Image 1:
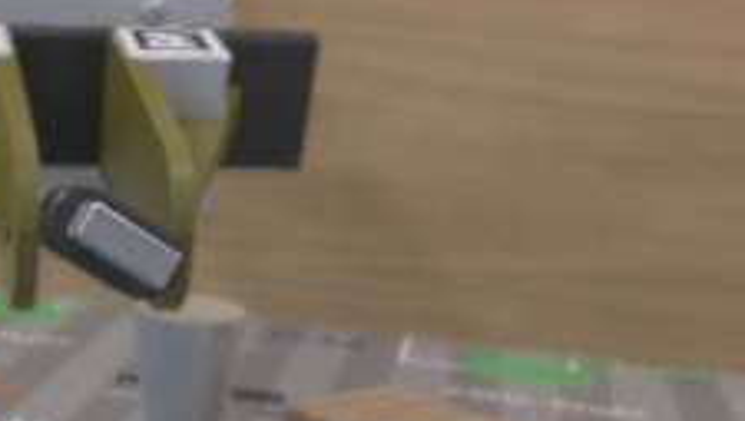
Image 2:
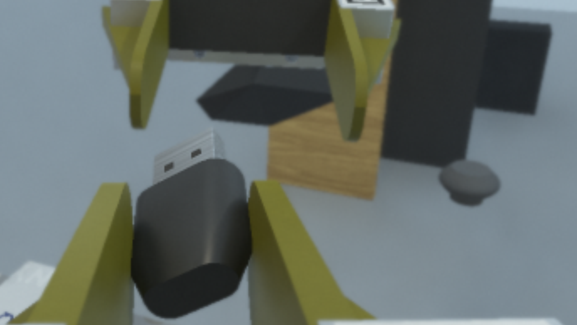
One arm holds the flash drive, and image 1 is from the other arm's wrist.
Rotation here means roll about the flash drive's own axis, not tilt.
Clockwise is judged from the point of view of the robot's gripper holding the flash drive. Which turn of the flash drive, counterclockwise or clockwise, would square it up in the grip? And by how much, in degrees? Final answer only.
clockwise, 31°
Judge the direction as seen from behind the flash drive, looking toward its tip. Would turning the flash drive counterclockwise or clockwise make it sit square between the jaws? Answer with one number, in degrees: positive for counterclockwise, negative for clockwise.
-31
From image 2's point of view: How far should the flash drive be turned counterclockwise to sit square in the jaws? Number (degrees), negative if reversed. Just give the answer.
-31
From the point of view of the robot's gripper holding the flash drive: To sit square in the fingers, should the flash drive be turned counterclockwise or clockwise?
clockwise
